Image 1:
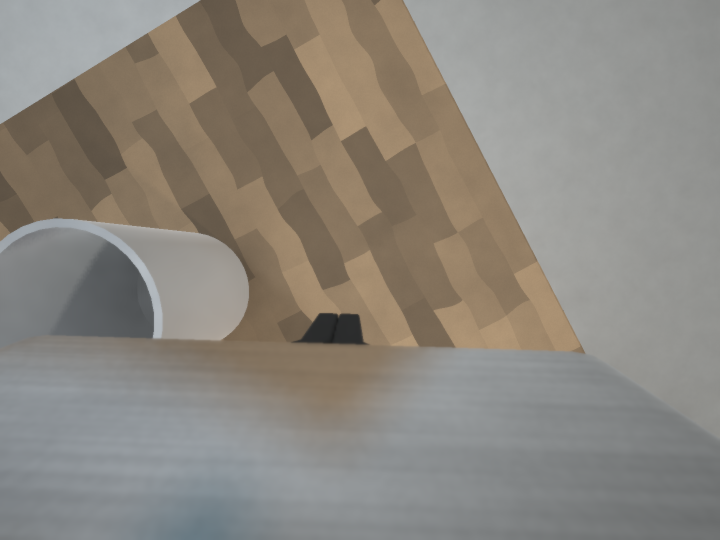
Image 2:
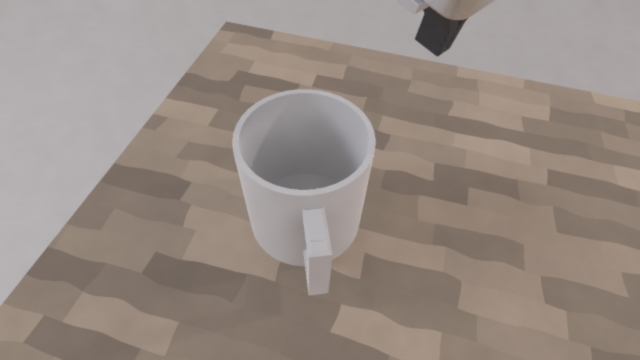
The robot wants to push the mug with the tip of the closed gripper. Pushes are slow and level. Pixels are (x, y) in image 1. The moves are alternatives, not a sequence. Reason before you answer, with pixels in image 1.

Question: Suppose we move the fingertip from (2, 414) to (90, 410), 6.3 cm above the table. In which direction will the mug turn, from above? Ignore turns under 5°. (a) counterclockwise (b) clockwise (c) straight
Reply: Center of mass: (149, 306)
Looking along the push, its line passes 4.8 cm right of the center of mass.
Pushing on the right turns it counterclockwise.
Answer: a

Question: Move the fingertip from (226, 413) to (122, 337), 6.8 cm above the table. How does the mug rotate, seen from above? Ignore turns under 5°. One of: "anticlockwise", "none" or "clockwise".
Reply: Center of mass: (149, 306)
Looking along the push, its line passes 0.1 cm left of the center of mass.
That leaves almost no lever to turn it.
Answer: none
